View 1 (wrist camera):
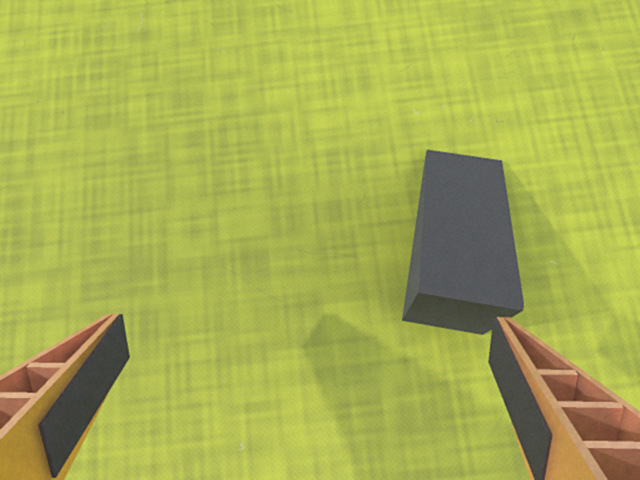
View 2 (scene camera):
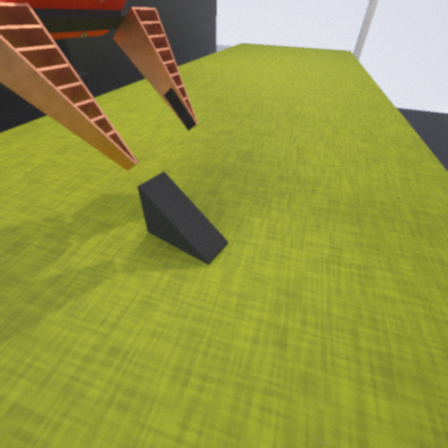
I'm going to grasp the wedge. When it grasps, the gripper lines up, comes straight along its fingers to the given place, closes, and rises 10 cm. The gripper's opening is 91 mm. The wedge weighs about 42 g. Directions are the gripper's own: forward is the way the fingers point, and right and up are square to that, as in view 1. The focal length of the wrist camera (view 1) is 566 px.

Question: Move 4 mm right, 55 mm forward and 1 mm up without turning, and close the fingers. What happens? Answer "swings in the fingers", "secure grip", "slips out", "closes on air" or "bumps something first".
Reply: bumps something first

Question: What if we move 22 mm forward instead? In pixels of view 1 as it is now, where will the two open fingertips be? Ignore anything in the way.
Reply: (153, 295) and (472, 297)

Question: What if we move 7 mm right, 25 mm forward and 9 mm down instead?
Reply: (182, 317) and (490, 320)
